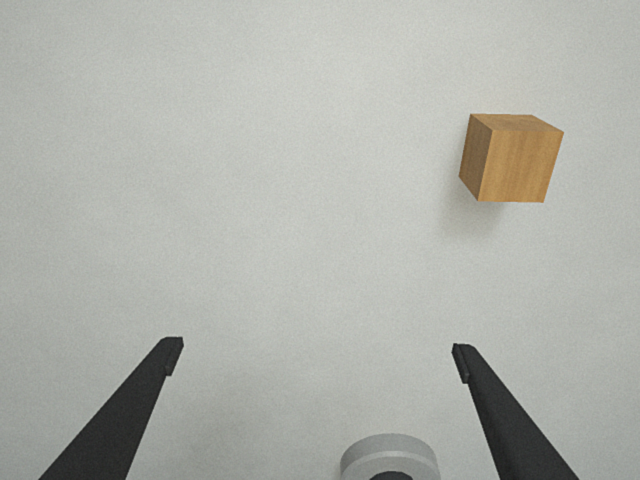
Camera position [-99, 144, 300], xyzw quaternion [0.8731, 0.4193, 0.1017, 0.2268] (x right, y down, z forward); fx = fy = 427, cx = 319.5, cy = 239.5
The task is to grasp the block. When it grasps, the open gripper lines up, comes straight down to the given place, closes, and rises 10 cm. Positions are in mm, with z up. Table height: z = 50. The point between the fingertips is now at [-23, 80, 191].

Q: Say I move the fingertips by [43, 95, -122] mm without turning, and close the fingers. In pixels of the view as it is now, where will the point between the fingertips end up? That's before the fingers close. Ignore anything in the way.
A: [504, 155]

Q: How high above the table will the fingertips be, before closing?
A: 19 mm

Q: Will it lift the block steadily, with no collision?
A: Yes.

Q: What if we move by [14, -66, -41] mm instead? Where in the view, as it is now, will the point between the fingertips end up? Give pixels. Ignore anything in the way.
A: [230, 367]

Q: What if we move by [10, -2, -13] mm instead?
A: [330, 340]

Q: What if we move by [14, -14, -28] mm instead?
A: [312, 332]

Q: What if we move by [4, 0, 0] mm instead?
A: [324, 350]

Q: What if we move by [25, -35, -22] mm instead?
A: [291, 382]

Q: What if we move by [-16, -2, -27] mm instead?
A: [288, 272]

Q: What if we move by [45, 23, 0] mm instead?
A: [447, 388]
